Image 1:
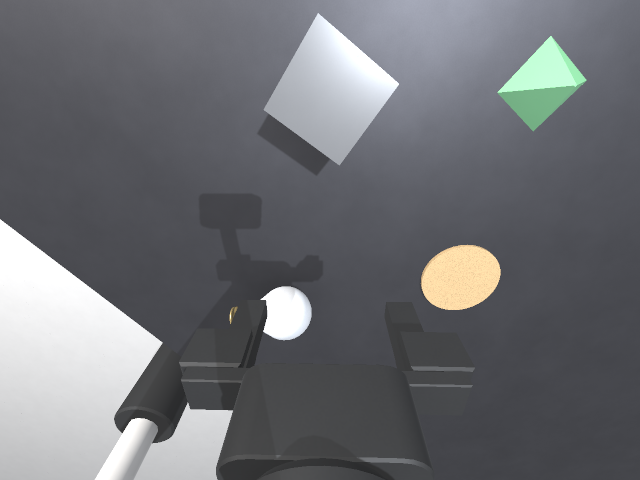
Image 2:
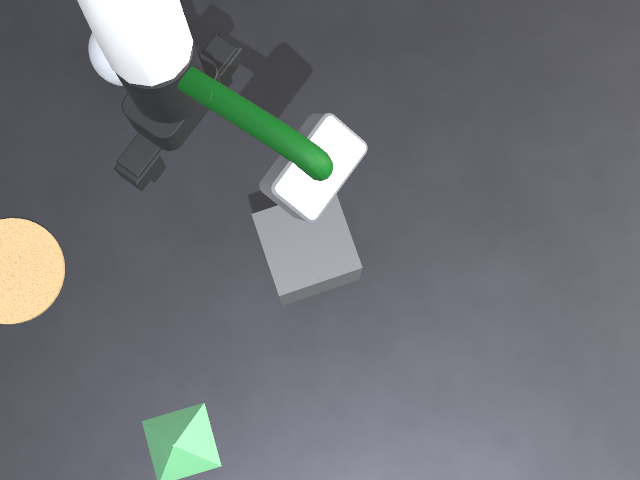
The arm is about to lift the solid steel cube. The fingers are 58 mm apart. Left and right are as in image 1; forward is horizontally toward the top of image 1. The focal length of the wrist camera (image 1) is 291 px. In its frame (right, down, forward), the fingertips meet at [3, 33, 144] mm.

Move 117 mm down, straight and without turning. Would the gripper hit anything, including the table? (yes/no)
no

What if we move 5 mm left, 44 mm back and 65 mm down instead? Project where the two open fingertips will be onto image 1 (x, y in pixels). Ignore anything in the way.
[281, 296] and [357, 297]

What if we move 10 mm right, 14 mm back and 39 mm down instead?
[296, 283] and [388, 284]

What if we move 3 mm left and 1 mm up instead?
[260, 306] and [378, 308]

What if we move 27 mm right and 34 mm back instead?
[320, 355] and [427, 357]
